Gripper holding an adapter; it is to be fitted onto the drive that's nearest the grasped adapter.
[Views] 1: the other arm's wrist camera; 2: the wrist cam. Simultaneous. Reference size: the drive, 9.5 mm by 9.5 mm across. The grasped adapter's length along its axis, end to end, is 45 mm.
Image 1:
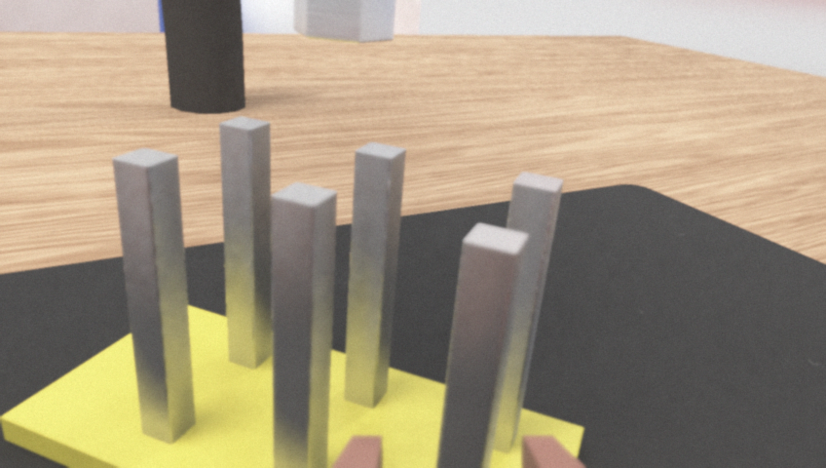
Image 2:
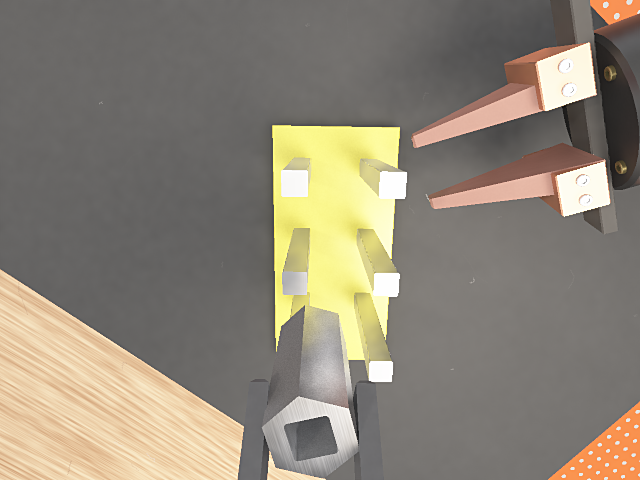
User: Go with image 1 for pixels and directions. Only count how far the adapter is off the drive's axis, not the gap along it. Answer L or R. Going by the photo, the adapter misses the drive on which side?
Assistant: L

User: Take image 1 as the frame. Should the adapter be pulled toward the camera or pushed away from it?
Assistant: pushed

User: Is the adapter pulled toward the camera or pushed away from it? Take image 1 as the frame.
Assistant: pulled
